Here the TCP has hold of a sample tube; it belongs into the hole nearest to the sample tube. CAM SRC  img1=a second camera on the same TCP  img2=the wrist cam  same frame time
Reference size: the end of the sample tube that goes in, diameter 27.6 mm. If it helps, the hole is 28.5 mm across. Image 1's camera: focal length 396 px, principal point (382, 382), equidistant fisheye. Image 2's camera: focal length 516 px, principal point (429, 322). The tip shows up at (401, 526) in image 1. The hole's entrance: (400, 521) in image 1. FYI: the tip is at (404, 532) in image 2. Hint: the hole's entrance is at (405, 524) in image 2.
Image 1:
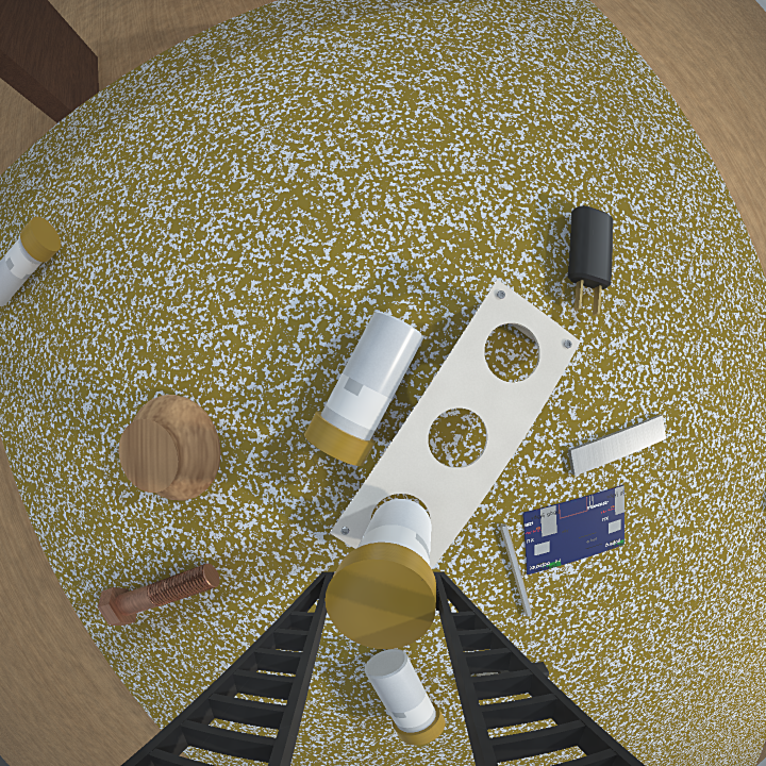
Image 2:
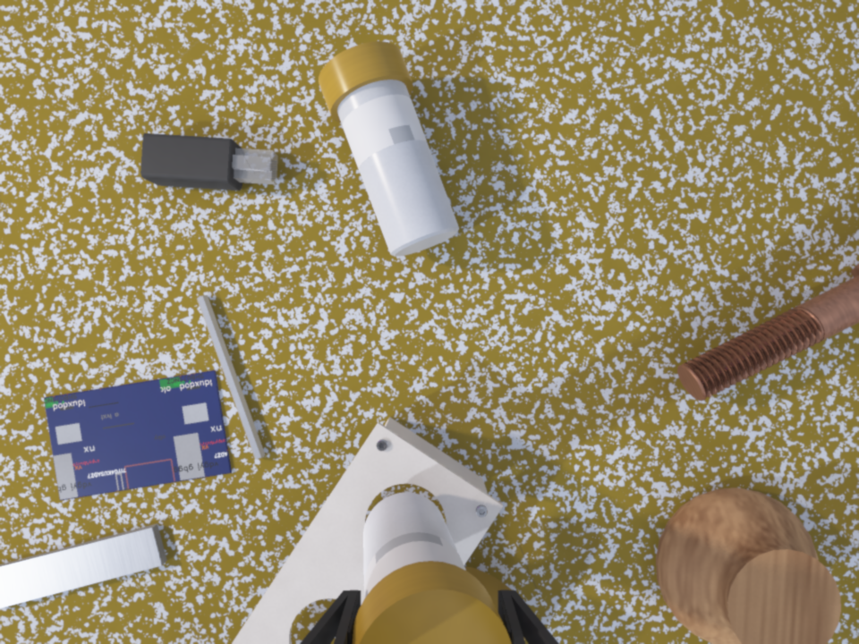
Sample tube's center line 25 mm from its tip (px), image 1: (395, 547)
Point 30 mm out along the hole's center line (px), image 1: (403, 546)
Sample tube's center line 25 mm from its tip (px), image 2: (411, 566)
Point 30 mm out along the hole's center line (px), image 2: (400, 564)
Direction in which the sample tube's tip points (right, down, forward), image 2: [-0.13, 0.00, 0.99]
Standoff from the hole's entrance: 6.6 mm
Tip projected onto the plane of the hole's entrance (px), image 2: (405, 524)
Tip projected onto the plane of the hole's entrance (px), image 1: (400, 521)

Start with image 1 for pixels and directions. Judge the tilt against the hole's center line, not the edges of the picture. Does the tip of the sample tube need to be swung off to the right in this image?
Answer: No.

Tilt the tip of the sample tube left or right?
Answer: Left
